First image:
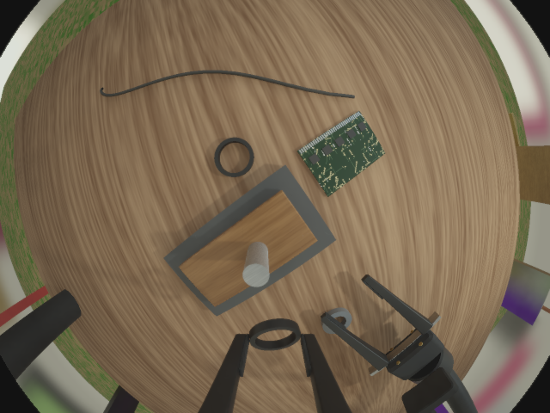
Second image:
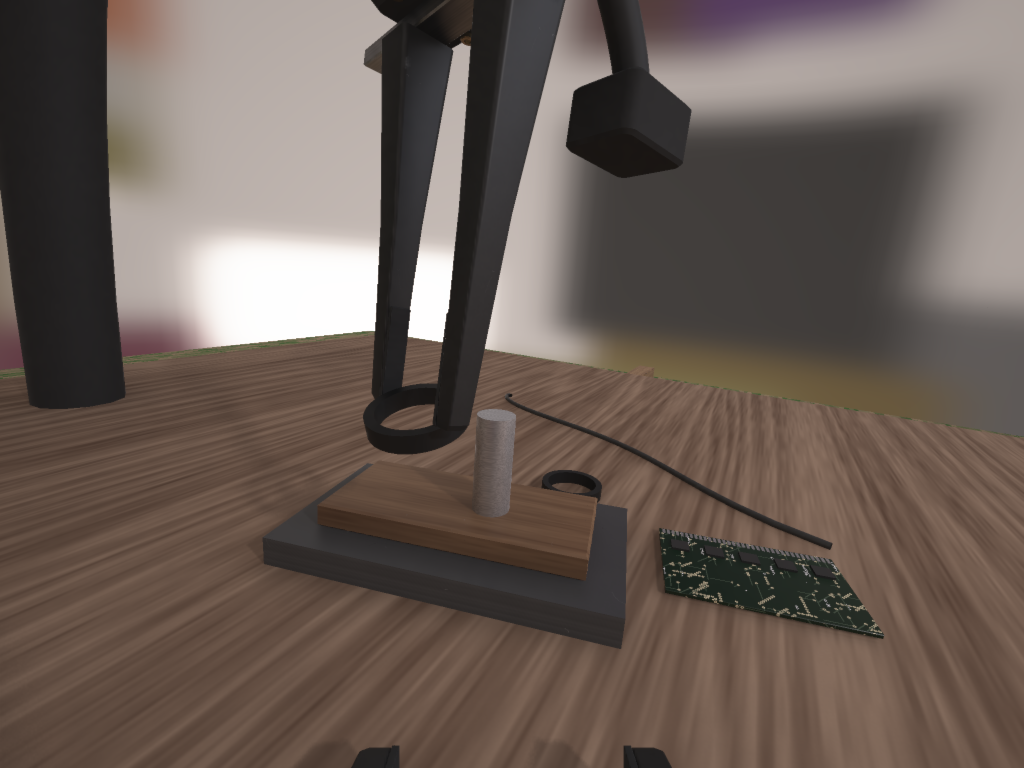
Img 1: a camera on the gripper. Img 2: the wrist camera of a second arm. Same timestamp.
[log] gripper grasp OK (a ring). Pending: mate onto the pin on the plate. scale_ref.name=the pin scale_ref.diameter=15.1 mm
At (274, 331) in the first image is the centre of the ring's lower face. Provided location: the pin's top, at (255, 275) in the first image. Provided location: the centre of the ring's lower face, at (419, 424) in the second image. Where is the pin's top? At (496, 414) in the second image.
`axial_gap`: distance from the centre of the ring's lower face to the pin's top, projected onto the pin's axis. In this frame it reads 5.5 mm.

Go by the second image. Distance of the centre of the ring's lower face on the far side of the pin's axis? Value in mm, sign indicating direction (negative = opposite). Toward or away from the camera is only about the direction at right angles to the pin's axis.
-31.1
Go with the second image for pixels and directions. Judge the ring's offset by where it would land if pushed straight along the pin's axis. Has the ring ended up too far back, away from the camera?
No
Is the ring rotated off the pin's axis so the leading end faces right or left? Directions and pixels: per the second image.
Right
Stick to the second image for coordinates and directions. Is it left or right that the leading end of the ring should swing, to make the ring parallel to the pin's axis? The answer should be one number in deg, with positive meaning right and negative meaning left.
-8.5
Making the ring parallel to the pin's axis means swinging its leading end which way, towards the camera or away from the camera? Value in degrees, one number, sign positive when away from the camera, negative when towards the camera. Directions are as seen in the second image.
-13.3
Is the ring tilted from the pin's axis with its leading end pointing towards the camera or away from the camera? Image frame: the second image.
Away
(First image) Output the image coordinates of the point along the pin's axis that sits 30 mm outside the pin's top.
(253, 307)
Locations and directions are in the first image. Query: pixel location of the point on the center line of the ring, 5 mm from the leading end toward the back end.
(275, 338)
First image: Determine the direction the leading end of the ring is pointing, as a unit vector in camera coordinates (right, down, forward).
[-0.15, -0.38, 0.91]
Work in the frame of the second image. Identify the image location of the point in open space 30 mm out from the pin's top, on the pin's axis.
(501, 337)
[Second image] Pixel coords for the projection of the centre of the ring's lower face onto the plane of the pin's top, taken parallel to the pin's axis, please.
(418, 441)
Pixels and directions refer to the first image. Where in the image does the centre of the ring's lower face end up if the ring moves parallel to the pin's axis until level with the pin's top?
(273, 326)
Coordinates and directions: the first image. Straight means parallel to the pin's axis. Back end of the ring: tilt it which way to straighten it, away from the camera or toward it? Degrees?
Toward the camera, 14.6°
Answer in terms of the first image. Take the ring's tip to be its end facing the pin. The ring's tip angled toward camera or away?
toward
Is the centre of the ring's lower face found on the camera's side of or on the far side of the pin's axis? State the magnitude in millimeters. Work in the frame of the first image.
Far side, 39.6 mm
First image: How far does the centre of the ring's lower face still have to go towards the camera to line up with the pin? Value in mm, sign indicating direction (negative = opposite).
39.6
